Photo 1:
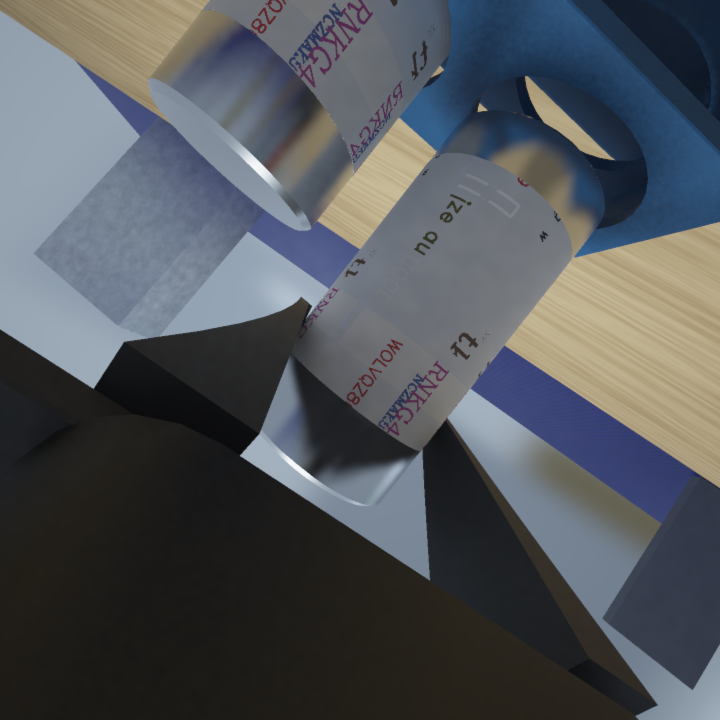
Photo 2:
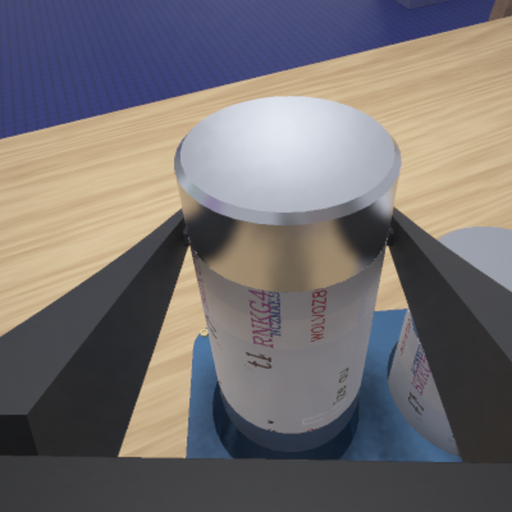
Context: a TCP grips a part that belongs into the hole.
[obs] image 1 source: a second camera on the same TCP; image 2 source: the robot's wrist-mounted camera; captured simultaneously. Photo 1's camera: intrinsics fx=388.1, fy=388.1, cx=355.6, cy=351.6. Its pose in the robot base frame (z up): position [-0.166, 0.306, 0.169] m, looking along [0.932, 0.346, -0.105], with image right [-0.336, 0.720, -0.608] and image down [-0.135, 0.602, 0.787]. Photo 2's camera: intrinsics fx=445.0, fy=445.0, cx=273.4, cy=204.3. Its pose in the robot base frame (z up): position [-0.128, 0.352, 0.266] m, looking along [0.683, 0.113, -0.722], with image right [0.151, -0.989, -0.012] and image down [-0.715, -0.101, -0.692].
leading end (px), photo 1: (523, 179)
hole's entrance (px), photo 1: (546, 164)
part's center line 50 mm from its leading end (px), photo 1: (437, 288)
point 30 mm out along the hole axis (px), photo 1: (492, 232)
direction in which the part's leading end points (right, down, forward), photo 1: [0.62, -0.79, -0.01]
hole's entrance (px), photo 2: (285, 399)
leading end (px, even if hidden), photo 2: (289, 381)
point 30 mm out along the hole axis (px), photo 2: (285, 362)
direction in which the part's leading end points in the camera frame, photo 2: [0.03, 0.77, 0.64]
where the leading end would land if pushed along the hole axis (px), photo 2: (289, 388)
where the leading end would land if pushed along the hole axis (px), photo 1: (533, 165)
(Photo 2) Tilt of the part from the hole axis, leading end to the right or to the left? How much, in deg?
0 deg
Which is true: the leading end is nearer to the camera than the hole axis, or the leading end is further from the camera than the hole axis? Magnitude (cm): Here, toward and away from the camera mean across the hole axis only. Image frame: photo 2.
further, 0.52 cm
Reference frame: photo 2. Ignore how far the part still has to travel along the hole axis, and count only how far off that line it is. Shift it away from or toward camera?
Toward
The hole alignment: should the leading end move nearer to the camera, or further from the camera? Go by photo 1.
nearer
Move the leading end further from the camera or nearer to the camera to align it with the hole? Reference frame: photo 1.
nearer
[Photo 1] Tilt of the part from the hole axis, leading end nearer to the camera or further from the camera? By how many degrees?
0 deg
